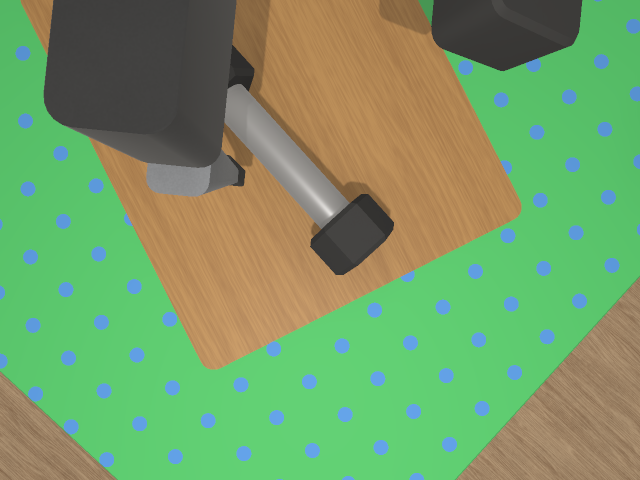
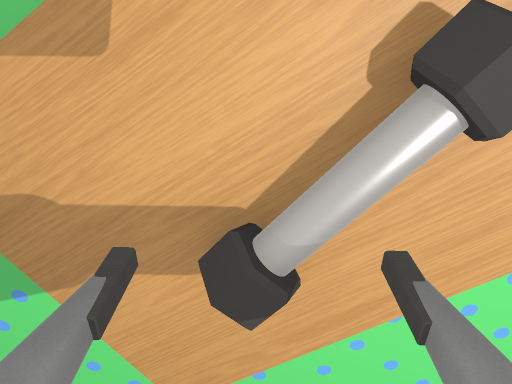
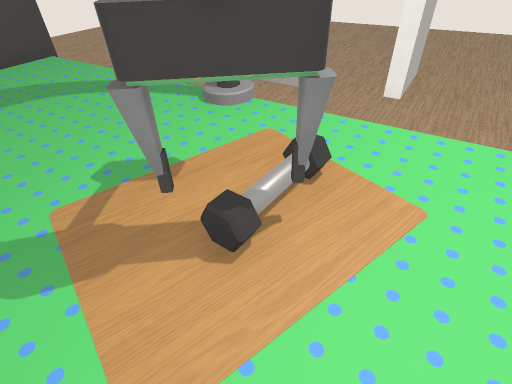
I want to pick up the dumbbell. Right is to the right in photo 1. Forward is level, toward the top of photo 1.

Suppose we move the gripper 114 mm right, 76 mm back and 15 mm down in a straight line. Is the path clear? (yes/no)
no
